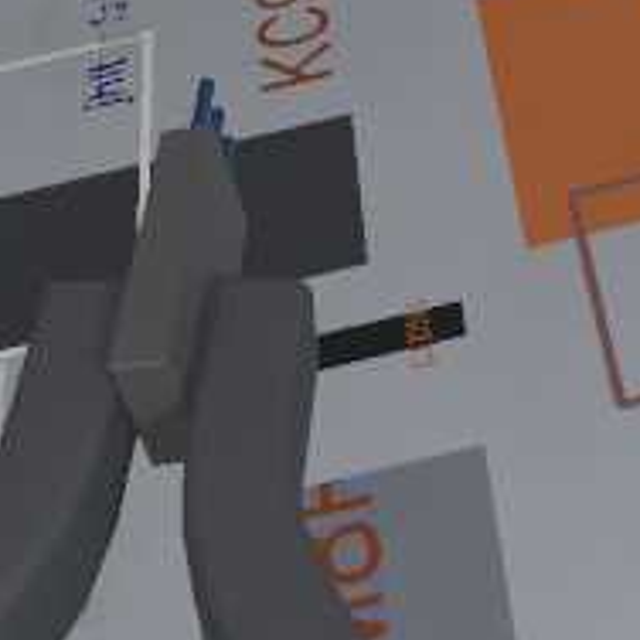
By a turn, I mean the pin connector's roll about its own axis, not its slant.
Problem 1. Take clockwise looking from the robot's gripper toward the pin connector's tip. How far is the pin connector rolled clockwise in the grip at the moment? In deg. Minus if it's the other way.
-9

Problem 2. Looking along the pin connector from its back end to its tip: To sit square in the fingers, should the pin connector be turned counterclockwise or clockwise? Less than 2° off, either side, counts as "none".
clockwise

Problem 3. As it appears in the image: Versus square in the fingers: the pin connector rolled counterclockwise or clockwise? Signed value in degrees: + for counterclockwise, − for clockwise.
9

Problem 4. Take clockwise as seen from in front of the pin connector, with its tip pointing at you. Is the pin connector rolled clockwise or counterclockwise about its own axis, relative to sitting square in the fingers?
clockwise
